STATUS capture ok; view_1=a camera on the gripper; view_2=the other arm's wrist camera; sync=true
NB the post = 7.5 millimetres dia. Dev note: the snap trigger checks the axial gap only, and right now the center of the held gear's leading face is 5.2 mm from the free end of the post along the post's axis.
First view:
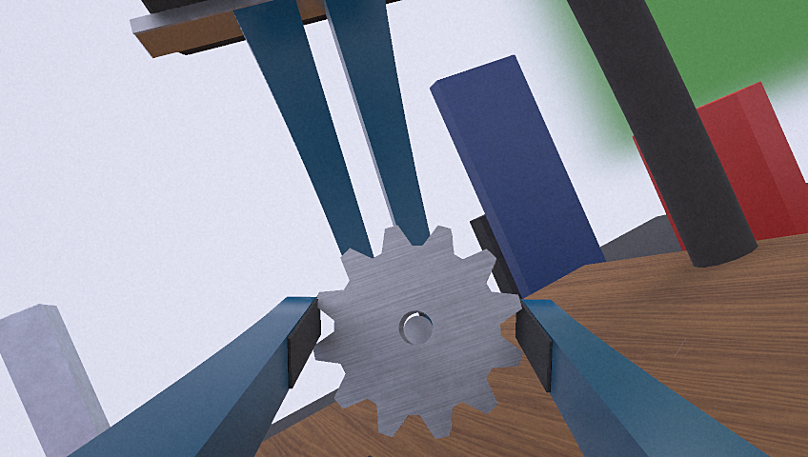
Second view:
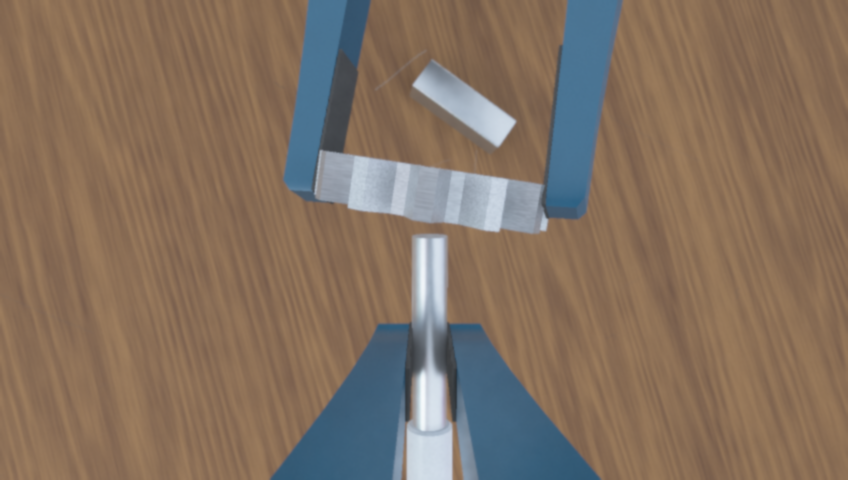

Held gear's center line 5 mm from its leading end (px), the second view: (433, 188)
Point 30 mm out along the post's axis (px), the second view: (429, 90)

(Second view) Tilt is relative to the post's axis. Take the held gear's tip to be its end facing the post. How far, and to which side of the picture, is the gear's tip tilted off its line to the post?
9° to the left

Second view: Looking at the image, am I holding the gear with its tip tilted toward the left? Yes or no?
Yes
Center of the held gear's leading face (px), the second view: (429, 211)
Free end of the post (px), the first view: (418, 330)
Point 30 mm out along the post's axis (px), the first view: (425, 317)

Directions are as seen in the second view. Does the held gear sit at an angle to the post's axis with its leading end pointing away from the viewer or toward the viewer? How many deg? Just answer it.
1° toward

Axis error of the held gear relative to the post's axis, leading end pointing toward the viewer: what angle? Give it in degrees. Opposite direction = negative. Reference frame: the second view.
1
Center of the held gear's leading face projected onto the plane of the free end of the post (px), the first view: (418, 330)
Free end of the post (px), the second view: (429, 236)

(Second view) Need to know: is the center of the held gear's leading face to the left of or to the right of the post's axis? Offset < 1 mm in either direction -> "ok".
ok
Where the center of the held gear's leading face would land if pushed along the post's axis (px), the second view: (429, 236)
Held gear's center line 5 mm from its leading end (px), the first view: (417, 328)
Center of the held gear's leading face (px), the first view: (419, 328)

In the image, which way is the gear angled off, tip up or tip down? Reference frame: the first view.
Tip up

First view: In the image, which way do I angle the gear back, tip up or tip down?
Tip down
